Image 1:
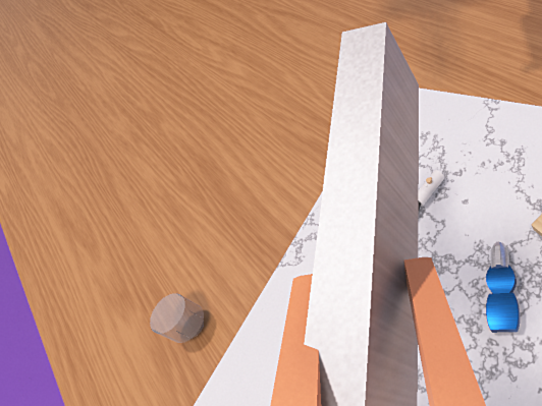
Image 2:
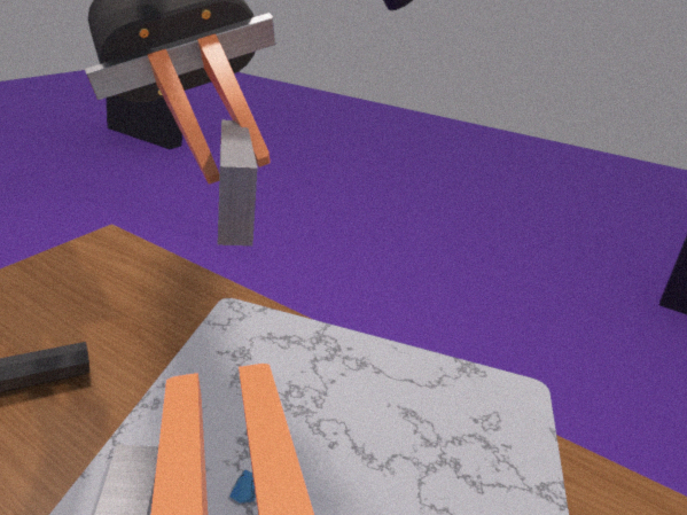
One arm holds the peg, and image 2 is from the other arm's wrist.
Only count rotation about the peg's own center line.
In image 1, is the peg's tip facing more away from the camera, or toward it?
away
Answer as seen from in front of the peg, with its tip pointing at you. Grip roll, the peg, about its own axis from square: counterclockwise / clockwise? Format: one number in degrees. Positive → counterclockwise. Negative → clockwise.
-19
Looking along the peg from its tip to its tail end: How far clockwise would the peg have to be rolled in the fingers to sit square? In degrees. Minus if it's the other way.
-19
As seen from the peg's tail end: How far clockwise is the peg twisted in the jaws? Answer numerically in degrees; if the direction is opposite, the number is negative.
-19
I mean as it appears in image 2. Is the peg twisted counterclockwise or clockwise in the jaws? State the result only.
clockwise
